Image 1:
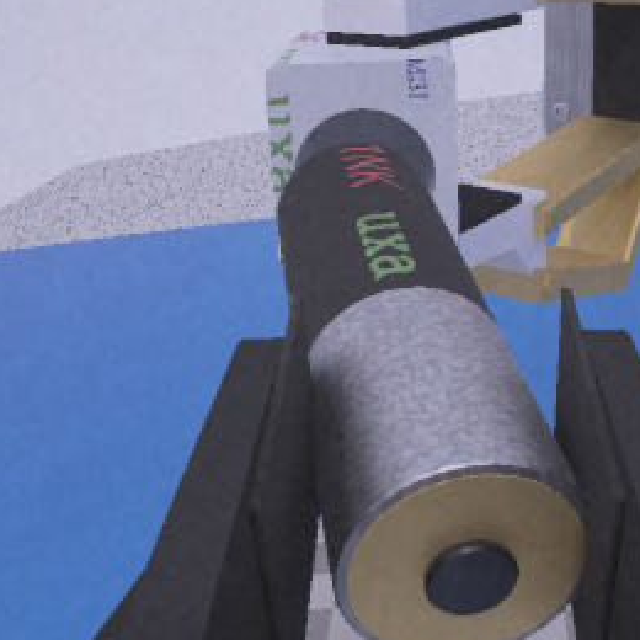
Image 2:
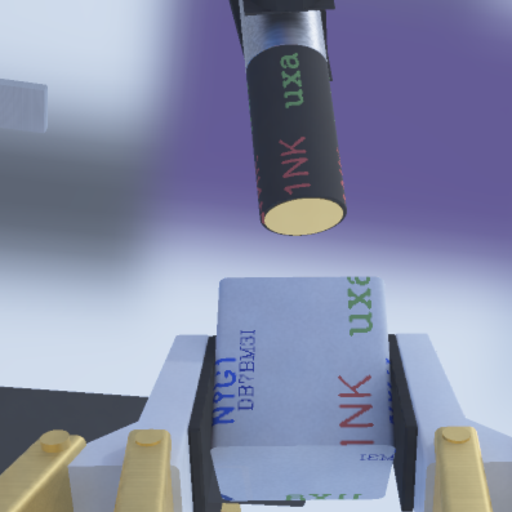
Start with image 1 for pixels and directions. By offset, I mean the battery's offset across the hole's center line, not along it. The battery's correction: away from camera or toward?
Away from the camera.

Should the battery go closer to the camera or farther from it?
Farther

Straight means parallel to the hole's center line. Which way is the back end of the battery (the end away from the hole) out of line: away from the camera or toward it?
Away from the camera

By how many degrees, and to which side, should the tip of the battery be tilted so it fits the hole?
11° to the right

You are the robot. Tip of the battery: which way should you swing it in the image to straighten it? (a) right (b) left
a
